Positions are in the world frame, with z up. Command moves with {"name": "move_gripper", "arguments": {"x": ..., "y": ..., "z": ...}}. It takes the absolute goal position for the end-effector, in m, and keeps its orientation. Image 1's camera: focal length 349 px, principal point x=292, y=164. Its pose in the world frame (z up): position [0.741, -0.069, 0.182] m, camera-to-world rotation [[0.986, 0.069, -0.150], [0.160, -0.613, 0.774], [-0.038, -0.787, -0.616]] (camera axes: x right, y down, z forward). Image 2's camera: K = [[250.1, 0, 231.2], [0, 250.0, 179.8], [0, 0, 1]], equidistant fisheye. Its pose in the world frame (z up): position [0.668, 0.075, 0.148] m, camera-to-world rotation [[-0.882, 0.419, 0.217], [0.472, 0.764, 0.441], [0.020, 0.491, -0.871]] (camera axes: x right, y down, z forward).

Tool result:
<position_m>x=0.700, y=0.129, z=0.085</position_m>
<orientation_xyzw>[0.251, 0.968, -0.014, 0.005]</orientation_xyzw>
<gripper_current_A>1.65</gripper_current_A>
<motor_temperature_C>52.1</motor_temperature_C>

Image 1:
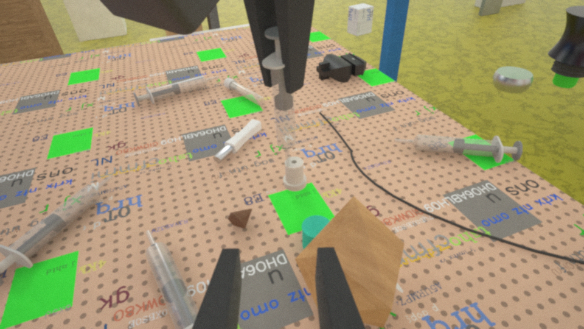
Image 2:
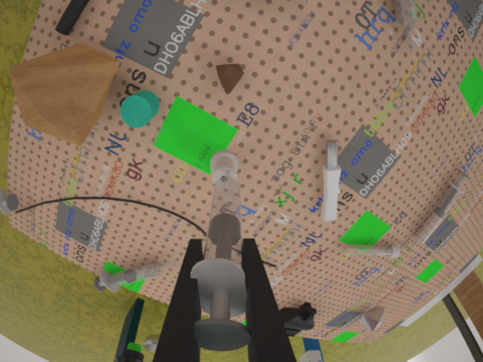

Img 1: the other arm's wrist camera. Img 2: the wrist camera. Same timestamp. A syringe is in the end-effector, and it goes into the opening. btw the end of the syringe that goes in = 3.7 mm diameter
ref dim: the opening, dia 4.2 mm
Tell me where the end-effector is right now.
x=0.700, y=0.129, z=0.085
